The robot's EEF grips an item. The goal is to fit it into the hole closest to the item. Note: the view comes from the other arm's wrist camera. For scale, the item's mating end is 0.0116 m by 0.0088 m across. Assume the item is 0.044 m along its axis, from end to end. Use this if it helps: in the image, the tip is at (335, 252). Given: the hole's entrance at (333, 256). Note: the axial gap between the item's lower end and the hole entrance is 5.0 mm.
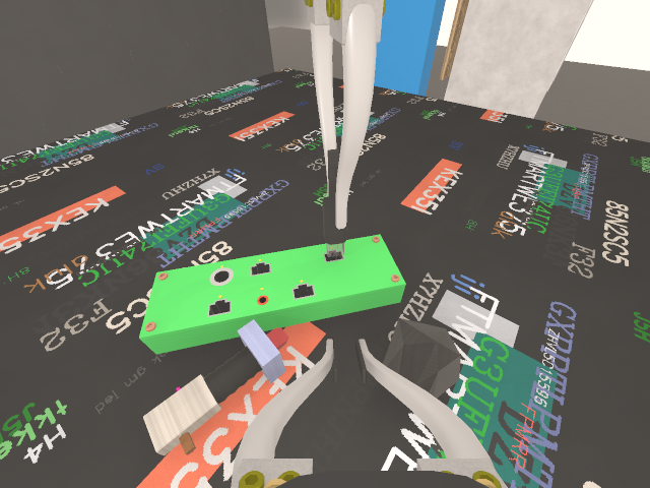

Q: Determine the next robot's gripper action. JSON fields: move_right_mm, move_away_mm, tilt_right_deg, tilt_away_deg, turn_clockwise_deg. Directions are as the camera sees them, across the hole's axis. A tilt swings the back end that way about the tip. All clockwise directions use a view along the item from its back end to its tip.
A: {"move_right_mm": -1.0, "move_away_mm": 1.1, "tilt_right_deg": 0, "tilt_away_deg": -1, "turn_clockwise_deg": -2}
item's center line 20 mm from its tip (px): (335, 231)
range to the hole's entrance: 20.3 cm
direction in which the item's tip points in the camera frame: [0.01, 0.72, 0.70]
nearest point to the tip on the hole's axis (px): (333, 251)
